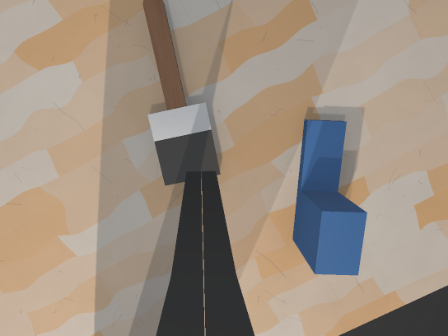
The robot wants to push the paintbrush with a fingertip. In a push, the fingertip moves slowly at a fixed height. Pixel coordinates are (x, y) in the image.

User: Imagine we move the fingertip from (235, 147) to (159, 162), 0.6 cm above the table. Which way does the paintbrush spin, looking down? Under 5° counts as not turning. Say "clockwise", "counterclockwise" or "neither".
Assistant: clockwise
